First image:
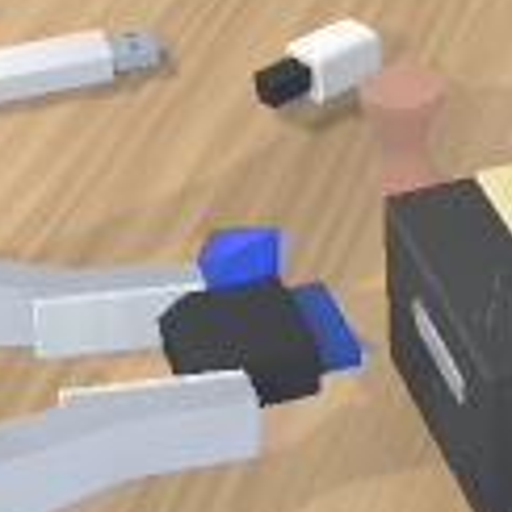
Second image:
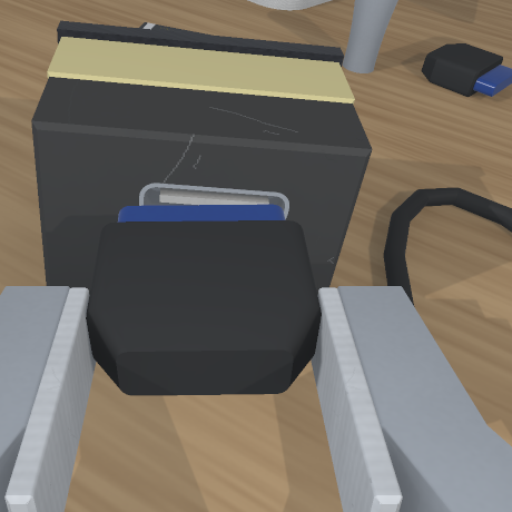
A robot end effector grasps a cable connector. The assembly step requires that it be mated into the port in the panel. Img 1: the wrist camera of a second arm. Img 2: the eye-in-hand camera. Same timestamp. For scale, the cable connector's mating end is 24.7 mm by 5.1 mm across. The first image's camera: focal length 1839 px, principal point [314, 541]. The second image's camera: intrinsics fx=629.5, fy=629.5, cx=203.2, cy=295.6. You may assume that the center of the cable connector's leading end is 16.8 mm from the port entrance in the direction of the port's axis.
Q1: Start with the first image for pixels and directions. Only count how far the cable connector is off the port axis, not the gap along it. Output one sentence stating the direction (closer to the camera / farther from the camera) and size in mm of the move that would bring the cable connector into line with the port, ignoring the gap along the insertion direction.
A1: Move it 2.9 mm farther from the camera.

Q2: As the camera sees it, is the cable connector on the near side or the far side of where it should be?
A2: the near side

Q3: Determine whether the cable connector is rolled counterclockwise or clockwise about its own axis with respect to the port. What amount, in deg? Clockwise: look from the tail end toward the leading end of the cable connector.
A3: Counterclockwise, 6°

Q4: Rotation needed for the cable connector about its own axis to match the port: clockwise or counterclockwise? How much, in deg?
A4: Clockwise, 6°

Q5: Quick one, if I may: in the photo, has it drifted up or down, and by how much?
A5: Up, 8.9 mm

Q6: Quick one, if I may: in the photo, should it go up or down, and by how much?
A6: Down, 8.9 mm
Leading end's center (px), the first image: [341, 321]
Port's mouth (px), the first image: [438, 350]
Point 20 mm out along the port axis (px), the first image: [332, 375]
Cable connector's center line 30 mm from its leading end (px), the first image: [176, 360]
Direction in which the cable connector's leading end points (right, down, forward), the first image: [0.96, -0.24, 0.16]
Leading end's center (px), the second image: [201, 218]
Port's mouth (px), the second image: [214, 205]
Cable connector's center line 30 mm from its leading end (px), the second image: [204, 369]
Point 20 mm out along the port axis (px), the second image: [218, 277]
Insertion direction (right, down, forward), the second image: [-0.02, -0.67, 0.74]
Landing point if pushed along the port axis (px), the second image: [200, 161]
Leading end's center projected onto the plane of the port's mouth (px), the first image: [431, 300]

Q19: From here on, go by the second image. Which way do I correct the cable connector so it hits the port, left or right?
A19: right
